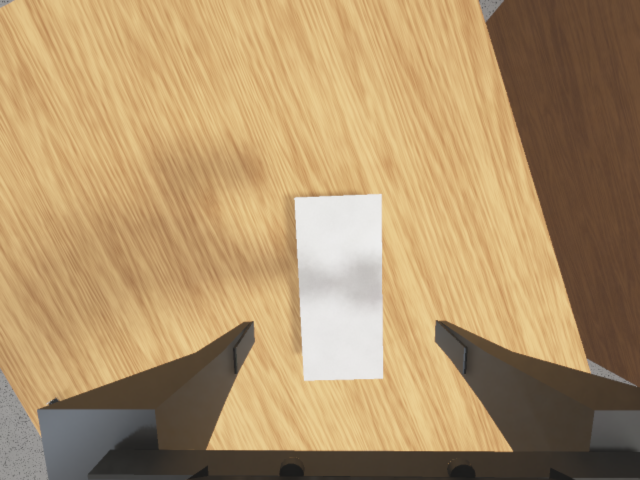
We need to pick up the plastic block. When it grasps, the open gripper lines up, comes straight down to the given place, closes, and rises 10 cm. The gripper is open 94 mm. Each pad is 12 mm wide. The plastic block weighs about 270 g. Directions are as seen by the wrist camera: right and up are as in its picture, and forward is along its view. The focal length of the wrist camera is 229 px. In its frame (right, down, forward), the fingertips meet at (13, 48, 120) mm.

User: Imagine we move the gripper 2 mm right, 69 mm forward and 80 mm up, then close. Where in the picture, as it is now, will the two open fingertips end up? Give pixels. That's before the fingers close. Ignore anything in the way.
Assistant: (280, 201) and (394, 200)

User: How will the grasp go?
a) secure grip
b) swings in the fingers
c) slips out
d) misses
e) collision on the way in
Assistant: a
